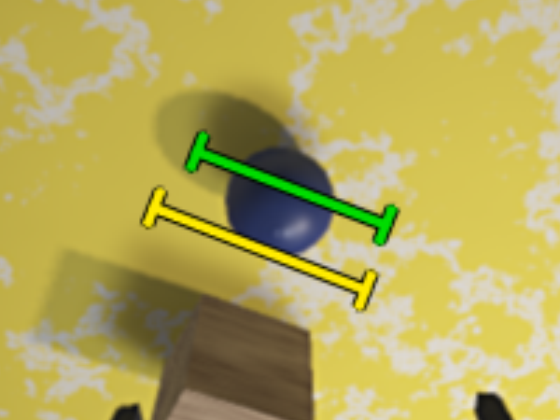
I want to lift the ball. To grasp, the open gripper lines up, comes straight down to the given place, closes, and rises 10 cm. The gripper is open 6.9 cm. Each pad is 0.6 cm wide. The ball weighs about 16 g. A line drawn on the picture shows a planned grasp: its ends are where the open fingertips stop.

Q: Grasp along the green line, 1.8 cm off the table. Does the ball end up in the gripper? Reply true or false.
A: true
